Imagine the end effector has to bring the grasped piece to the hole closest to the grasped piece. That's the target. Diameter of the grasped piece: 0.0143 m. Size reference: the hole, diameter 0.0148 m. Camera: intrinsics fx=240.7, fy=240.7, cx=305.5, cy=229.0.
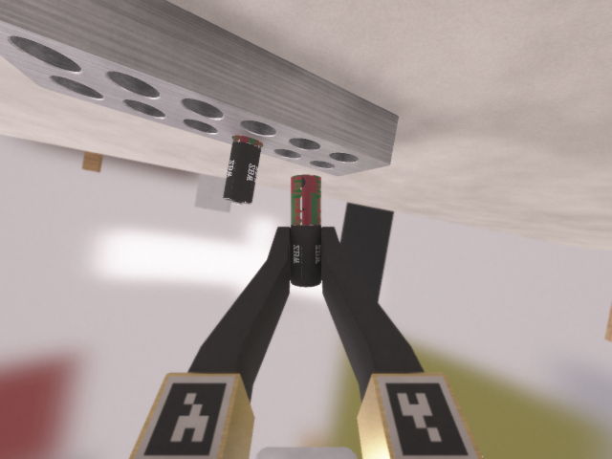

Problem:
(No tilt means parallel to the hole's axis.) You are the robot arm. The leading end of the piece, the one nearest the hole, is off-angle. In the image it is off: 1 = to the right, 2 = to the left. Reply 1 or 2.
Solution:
2
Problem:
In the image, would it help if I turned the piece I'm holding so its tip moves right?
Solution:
Yes
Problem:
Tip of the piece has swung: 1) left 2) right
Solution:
1
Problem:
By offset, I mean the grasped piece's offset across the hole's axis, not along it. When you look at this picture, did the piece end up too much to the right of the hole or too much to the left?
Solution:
right
